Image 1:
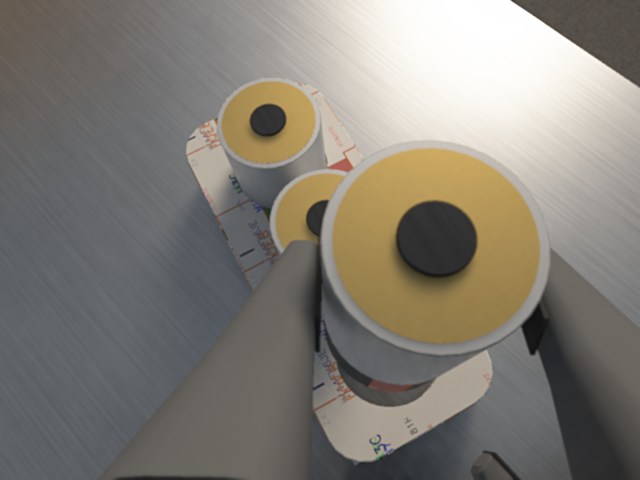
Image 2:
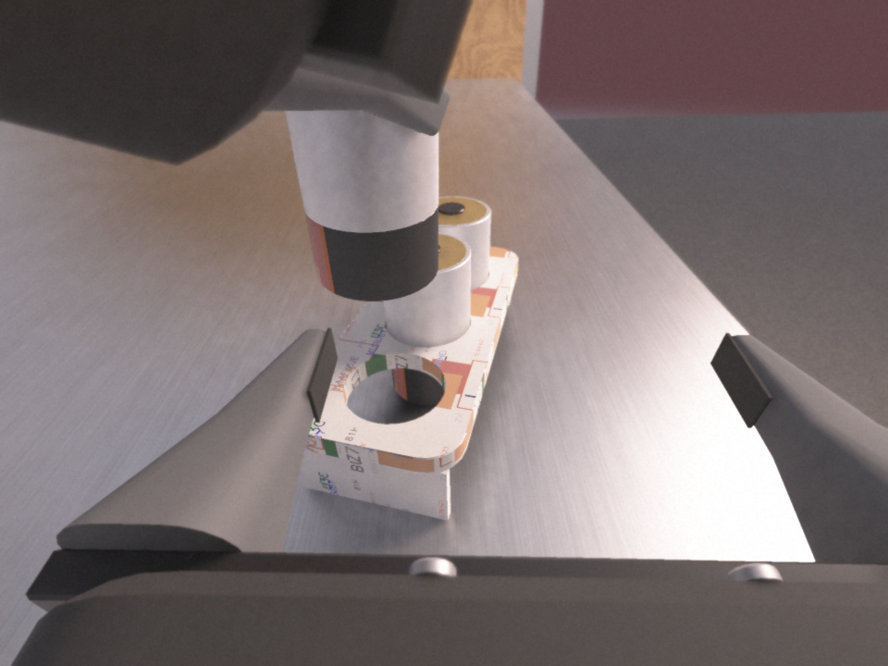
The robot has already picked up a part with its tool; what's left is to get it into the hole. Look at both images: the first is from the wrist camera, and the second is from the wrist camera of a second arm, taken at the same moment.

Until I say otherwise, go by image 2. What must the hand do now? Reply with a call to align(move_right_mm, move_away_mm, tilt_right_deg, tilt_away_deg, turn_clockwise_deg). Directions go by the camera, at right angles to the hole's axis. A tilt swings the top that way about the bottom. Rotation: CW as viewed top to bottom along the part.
align(0.6, -1.1, -1, 3, 0)
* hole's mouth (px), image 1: [387, 351]
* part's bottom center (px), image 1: [390, 323]
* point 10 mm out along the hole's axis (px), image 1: [389, 346]
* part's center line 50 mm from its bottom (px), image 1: [423, 262]
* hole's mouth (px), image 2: [394, 385]
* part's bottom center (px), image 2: [378, 267]
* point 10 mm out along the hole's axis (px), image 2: [392, 362]
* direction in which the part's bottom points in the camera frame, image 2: [-0.01, 0.77, 0.63]
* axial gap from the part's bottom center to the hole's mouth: 4.35 cm
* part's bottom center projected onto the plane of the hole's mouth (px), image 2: [392, 383]
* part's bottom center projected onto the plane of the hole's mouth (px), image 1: [383, 351]

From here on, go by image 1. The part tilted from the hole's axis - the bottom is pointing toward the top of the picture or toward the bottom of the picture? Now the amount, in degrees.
up, 1°
